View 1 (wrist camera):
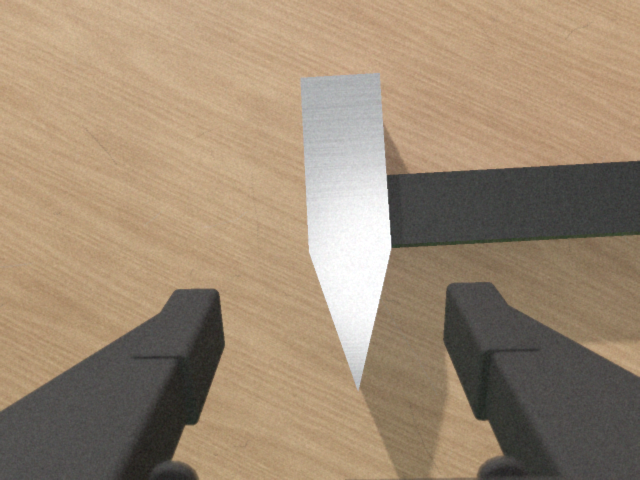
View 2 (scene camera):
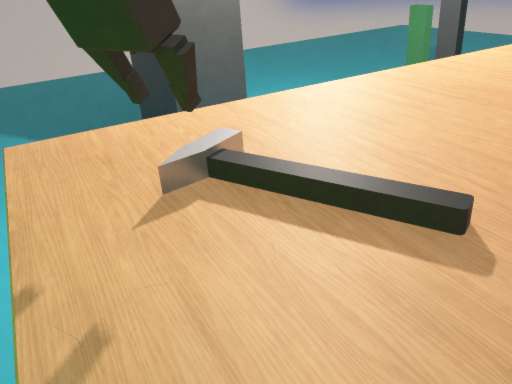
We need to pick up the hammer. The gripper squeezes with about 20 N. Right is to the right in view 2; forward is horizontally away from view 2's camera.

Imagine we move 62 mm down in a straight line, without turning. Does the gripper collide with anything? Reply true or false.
false
